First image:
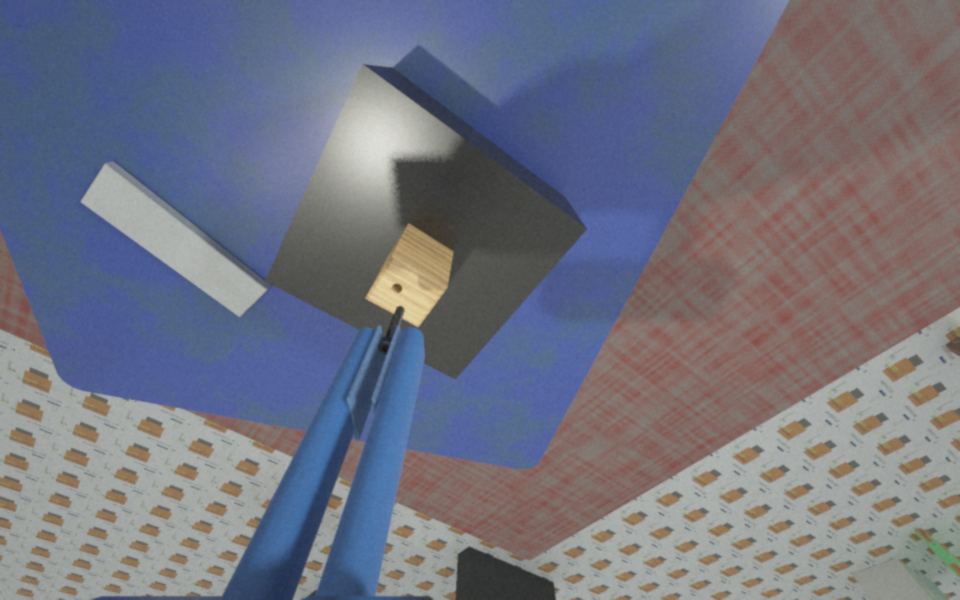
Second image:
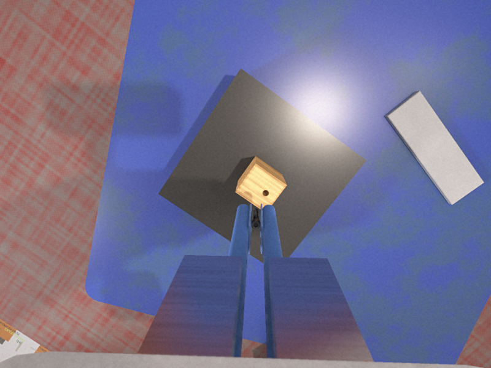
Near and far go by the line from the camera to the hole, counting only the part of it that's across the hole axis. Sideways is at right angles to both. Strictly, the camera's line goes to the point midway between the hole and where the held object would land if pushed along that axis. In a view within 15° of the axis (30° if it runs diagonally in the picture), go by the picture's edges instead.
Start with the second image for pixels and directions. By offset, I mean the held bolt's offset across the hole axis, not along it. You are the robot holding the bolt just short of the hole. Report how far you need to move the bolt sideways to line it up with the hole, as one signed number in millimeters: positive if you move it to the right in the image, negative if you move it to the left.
+6.3 mm

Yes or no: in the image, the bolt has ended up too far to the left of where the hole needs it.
Yes

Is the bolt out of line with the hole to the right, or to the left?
left

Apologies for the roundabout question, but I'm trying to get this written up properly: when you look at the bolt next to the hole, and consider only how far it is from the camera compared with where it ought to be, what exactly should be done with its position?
Move it closer to the camera
